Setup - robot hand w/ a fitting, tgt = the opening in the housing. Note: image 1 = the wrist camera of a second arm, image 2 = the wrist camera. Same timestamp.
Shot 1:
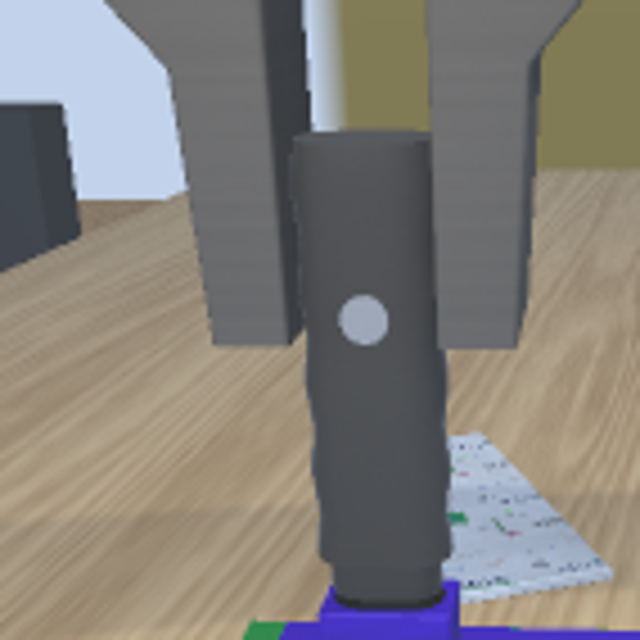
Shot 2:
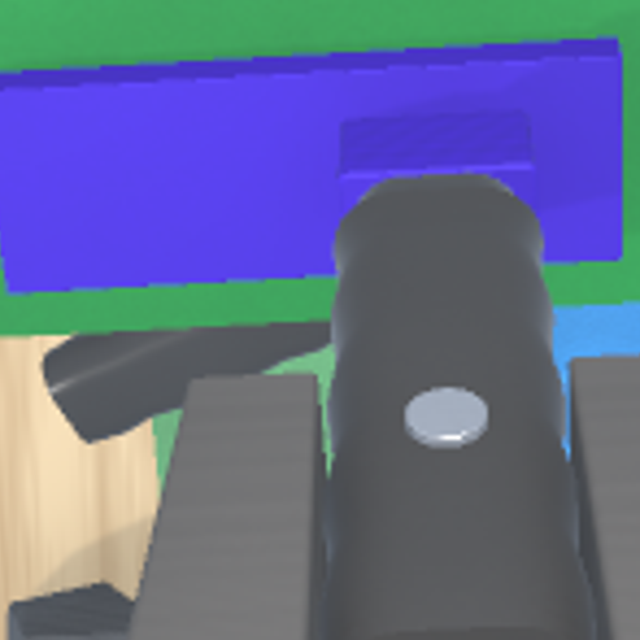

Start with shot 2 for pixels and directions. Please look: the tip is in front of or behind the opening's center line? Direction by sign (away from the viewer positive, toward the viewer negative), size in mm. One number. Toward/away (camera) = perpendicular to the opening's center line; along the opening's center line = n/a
-2.7
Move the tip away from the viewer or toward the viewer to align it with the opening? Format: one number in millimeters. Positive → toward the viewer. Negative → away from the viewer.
-2.7
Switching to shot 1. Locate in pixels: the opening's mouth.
(390, 595)
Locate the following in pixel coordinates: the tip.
(387, 586)
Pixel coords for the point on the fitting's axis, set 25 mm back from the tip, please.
(378, 409)
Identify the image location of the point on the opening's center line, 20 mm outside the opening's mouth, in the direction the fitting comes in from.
(382, 457)
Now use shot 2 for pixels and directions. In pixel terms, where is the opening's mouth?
(440, 225)
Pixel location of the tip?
(436, 214)
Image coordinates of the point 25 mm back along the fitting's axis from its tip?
(444, 379)
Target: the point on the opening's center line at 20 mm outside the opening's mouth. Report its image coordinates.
(447, 351)
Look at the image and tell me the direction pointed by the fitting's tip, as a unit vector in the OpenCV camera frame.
[-0.01, -0.44, 0.90]
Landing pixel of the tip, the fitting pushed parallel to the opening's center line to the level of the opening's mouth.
(435, 200)
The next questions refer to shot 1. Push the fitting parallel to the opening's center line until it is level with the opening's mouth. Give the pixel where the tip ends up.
(388, 604)
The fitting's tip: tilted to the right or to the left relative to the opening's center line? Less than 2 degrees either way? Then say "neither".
neither
